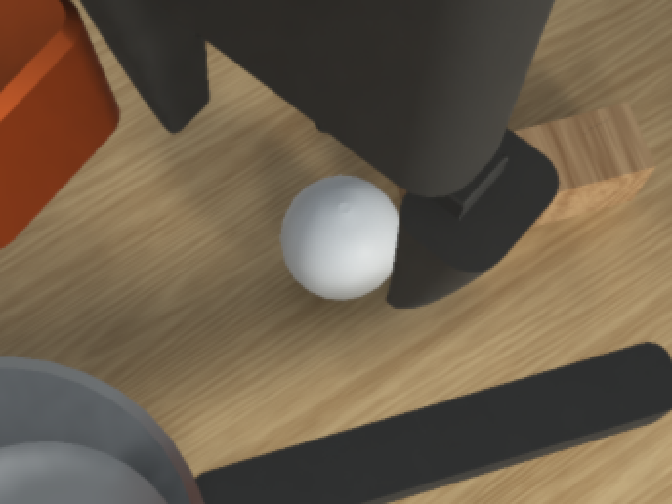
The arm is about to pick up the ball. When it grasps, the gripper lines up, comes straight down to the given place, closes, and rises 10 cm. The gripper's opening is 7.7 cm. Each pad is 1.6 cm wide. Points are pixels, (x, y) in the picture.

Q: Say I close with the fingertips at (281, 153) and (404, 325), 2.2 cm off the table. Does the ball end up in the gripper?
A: Yes
